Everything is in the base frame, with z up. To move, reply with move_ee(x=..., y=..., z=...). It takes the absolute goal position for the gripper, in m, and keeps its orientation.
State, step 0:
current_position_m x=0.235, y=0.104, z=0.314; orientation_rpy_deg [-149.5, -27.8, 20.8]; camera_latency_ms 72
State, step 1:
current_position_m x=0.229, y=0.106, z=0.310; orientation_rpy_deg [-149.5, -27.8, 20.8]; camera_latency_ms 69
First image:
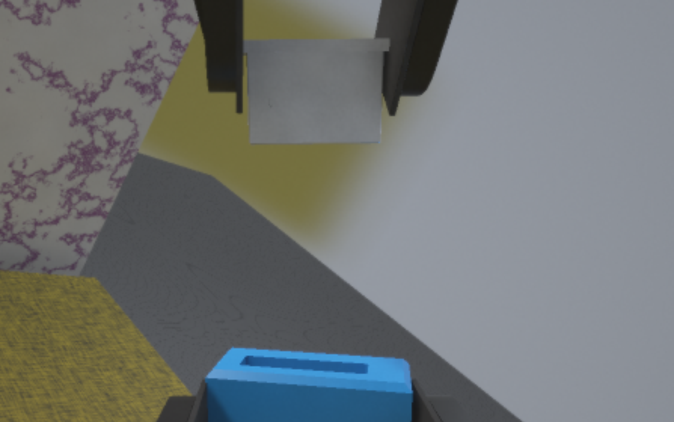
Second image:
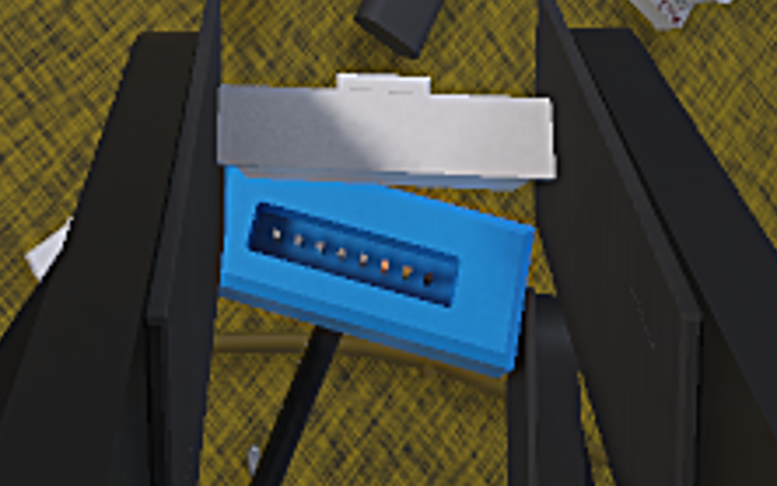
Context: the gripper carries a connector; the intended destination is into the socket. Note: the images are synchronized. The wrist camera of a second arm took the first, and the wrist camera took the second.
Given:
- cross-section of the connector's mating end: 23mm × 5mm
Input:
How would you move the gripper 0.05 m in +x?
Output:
move_ee(x=0.279, y=0.106, z=0.310)
